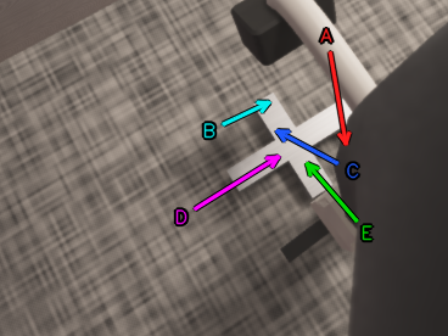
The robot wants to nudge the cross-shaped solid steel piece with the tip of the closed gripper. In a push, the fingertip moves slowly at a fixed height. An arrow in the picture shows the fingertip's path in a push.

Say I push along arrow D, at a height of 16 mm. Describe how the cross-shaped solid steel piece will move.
It slides along with almost no turn.

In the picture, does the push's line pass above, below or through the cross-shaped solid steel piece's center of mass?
Through it

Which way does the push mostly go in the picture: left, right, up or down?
right

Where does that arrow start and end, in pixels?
From (195, 208) to (277, 157)
